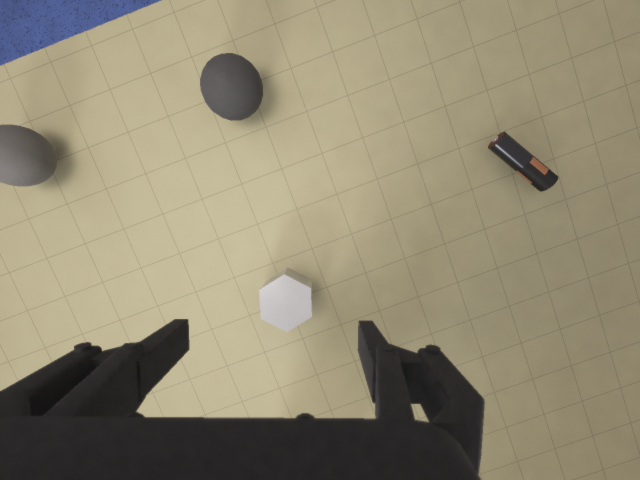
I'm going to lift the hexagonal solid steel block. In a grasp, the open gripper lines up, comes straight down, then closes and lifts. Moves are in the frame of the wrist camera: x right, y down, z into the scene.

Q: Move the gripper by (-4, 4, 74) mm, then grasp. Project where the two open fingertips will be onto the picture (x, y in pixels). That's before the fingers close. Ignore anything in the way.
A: (230, 307) and (339, 307)

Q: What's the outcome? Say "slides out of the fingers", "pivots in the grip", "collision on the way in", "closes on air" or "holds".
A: closes on air

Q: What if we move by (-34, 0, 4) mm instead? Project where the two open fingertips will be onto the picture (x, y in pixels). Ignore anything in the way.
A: (117, 331) and (280, 333)

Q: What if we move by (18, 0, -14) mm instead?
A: (219, 345) and (408, 347)

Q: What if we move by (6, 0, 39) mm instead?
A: (229, 313) and (360, 314)

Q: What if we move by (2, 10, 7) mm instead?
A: (200, 351) and (361, 352)
